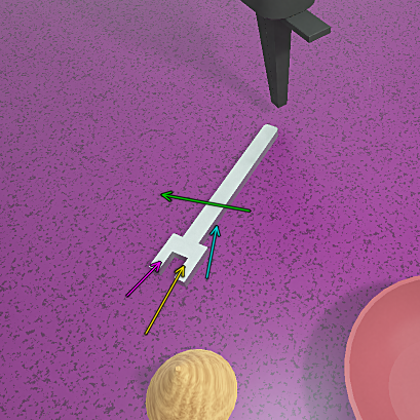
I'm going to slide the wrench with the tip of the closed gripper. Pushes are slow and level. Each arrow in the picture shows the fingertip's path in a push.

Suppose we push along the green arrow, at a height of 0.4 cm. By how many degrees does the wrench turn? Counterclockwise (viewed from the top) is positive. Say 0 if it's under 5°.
-27
